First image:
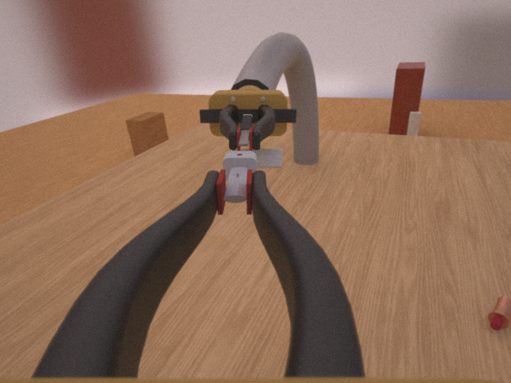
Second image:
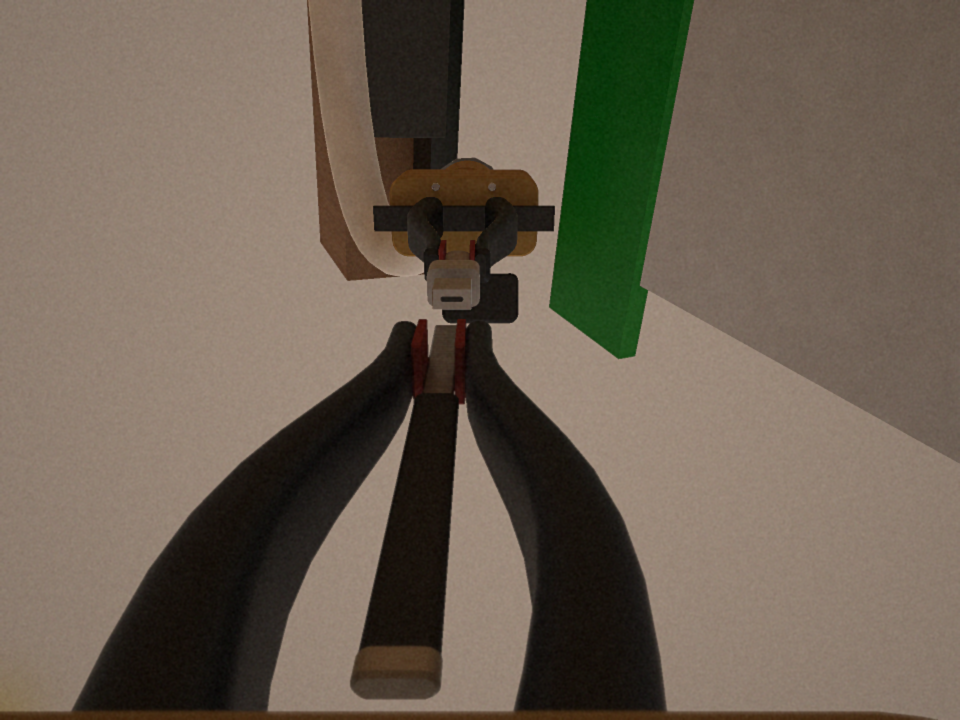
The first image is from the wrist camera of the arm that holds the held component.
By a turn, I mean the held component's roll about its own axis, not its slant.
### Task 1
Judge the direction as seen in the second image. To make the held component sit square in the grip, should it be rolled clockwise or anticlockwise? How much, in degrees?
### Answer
0°
